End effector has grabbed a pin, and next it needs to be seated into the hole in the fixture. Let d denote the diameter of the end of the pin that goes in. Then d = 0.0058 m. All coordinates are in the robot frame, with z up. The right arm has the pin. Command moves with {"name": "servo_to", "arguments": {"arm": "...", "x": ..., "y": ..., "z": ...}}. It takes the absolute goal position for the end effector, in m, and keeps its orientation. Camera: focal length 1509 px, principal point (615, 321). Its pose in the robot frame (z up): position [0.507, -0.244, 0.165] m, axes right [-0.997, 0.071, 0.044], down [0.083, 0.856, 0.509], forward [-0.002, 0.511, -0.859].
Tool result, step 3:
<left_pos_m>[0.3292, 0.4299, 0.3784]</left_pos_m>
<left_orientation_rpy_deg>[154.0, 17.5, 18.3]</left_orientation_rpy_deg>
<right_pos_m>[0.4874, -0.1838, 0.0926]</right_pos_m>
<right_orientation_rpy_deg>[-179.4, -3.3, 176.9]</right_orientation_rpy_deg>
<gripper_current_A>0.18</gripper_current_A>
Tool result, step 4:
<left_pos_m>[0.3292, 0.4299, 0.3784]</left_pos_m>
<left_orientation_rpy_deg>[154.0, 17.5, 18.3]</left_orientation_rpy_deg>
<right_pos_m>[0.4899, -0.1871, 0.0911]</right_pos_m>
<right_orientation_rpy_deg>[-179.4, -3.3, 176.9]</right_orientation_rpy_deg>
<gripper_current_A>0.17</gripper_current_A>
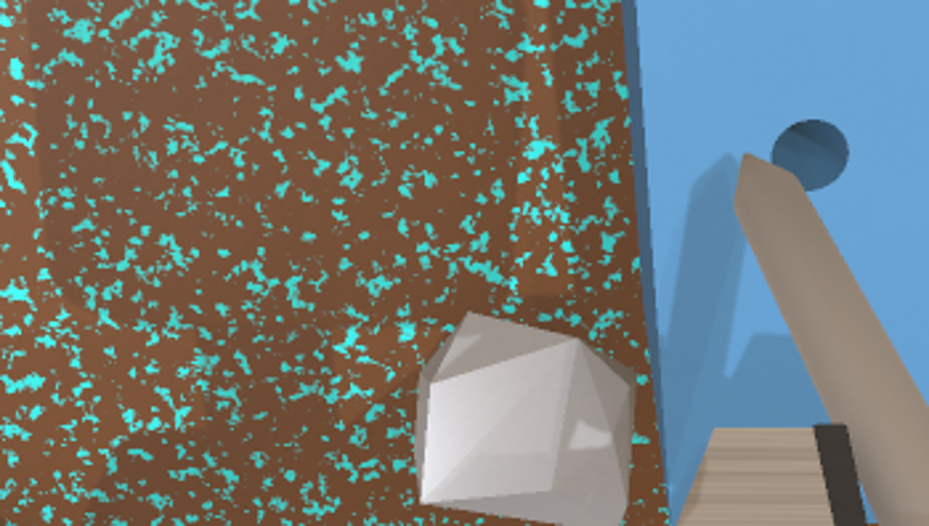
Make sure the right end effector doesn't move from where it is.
{"name": "servo_to", "arguments": {"arm": "right", "x": 0.4899, "y": -0.1871, "z": 0.0911}}

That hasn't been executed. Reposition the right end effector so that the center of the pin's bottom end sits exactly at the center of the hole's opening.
{"name": "servo_to", "arguments": {"arm": "right", "x": 0.4835, "y": -0.1839, "z": 0.0850}}

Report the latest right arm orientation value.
[-179.4, -3.3, 176.9]
